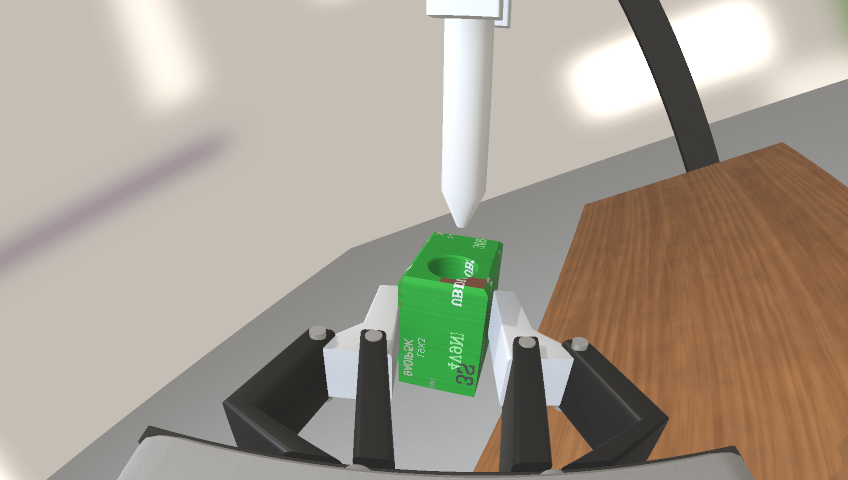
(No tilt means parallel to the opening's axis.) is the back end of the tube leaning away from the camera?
no
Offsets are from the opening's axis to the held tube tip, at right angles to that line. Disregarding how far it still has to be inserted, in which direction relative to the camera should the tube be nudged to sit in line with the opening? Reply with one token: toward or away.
toward
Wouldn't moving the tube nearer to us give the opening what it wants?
Yes
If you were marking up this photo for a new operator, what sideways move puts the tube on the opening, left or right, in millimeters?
Left, 1.8 mm
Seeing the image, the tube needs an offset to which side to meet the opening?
The left
